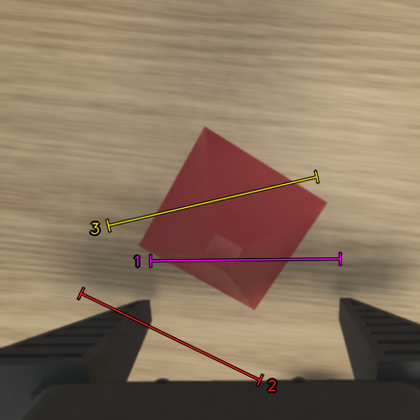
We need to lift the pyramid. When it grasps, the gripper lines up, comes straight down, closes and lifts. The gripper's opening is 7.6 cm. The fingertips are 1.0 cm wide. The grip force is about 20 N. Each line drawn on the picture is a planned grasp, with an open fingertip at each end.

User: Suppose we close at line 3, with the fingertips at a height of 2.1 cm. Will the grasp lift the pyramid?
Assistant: No.
